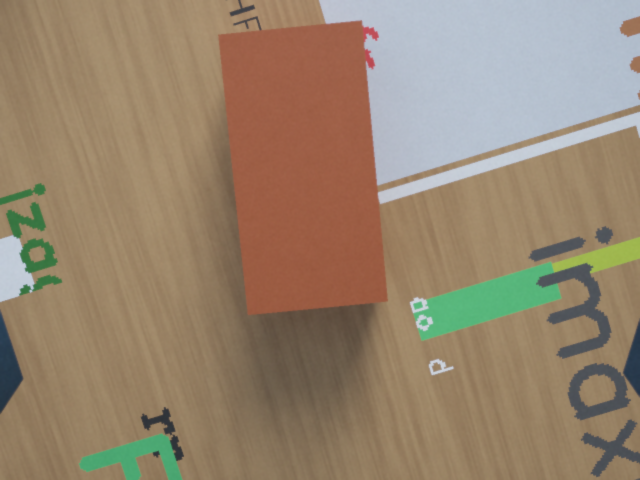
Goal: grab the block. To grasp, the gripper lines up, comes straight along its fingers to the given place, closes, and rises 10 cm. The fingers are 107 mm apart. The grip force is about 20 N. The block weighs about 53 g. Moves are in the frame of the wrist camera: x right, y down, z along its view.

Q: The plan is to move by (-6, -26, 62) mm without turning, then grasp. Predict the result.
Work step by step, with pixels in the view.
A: Open fingertips: (110, 208) and (491, 204)
Their height above the table: 10 mm
Way in: clear.
The fingers overlap it by 17 mm from their tips.
Width at the pads: 37 mm
Once gripped, the pads press on it head-on.
Weight: about 53 g
Center of mass: (305, 172)
The pads can hold that.
Answer: It's held firmly, and lifts cleanly.
